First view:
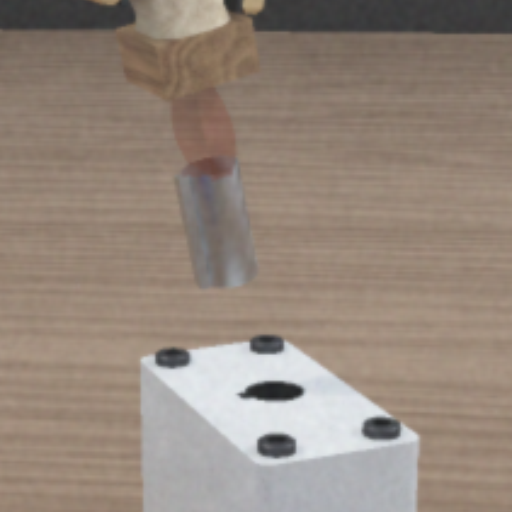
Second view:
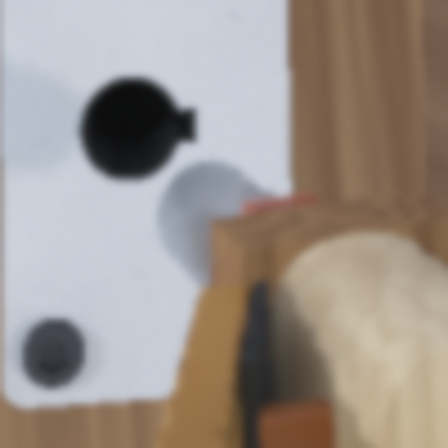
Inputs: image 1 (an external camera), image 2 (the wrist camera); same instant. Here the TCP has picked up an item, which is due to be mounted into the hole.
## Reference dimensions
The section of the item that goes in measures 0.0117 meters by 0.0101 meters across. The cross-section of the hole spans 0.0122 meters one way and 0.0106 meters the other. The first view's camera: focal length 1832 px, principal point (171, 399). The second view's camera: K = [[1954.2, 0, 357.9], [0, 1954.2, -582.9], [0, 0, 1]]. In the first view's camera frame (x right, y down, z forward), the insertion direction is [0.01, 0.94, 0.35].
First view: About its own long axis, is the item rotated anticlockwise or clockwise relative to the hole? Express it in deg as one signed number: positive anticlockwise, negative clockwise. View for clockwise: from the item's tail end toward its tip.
+1
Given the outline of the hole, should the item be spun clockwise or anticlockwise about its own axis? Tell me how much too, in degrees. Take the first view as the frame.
clockwise, 1°
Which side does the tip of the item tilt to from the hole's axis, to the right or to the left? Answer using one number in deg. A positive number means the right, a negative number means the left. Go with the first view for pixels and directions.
+10
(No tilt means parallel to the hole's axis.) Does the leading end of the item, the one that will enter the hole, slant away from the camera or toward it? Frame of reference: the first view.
away
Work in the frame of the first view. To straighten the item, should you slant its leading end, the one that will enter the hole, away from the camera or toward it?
toward
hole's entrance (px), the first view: (274, 391)
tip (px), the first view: (231, 277)
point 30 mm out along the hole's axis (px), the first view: (276, 234)
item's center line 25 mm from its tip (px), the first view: (206, 147)
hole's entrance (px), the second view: (130, 128)
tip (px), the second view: (206, 213)
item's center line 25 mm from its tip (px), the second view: (277, 282)
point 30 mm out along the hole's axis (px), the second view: (132, 201)
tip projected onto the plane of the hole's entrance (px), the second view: (197, 159)
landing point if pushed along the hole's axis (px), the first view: (232, 390)
